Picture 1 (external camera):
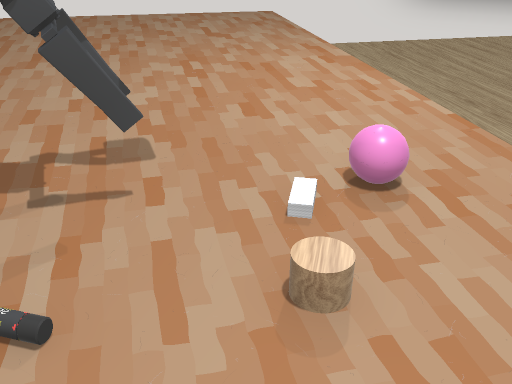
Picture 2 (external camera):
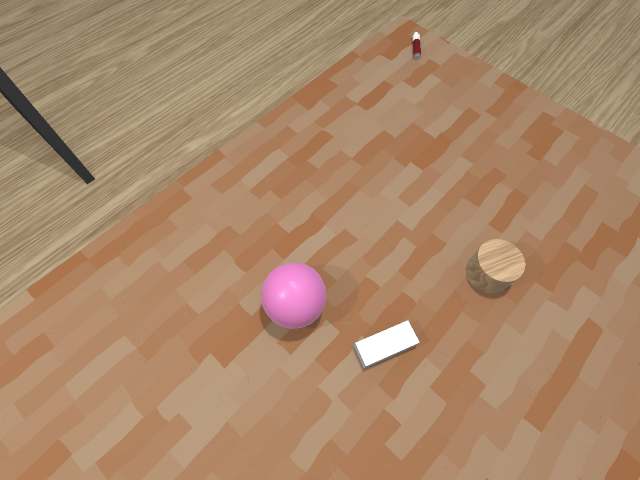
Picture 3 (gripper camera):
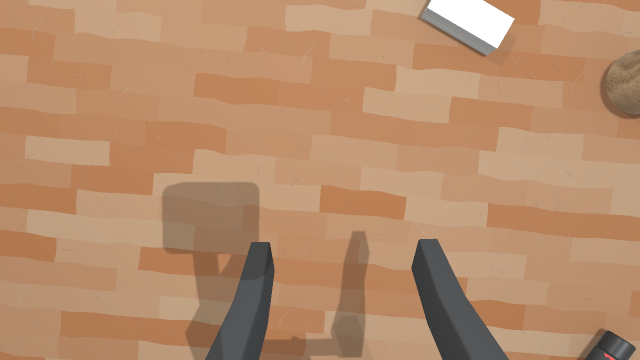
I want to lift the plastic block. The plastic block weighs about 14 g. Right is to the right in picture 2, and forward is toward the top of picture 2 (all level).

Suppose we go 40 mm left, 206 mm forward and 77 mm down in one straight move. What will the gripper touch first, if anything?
The plastic block
